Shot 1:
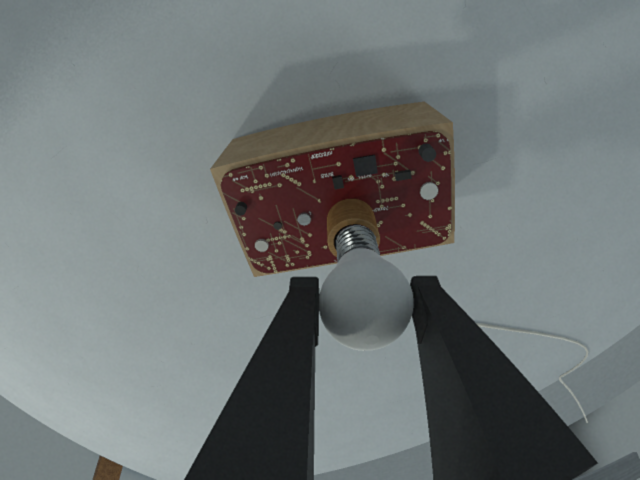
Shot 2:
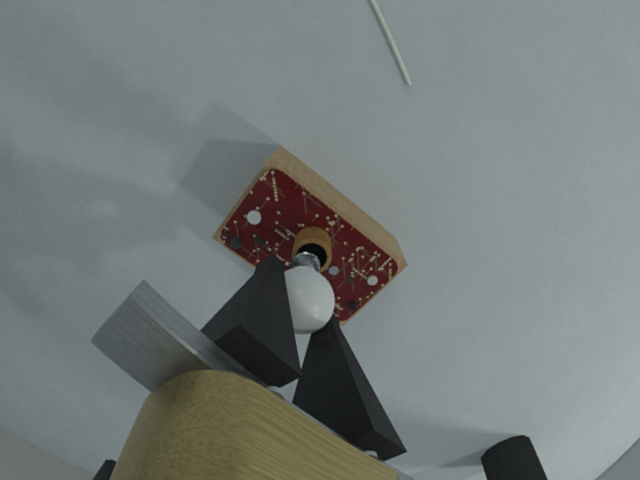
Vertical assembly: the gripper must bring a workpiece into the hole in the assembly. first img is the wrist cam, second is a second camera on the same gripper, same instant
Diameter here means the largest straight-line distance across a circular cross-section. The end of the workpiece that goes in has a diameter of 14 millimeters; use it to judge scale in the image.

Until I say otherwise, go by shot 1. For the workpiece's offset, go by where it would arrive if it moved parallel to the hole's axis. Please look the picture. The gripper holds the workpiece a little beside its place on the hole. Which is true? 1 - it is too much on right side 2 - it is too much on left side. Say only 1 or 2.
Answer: 1
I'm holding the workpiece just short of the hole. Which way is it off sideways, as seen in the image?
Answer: Right.
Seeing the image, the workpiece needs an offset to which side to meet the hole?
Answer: The left
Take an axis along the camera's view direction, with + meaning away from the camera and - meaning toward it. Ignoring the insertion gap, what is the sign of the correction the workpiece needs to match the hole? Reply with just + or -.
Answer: +
